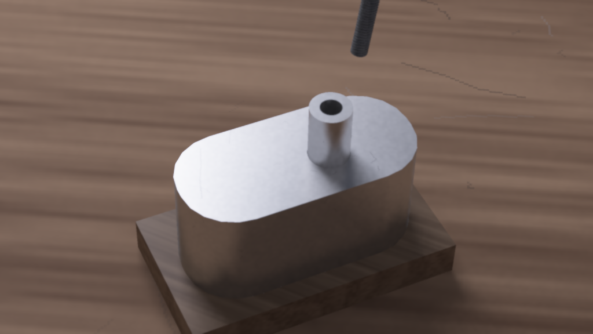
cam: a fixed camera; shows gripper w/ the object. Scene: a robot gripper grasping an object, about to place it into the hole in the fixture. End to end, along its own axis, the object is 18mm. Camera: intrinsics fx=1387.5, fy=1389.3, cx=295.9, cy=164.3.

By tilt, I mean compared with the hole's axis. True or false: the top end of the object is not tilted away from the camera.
False
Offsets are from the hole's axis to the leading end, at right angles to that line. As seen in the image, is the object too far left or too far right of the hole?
Too far right
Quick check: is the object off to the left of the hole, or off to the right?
It's off to the right.
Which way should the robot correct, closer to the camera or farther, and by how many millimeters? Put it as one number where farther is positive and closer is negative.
-4.6 mm
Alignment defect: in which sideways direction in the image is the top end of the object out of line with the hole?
Right
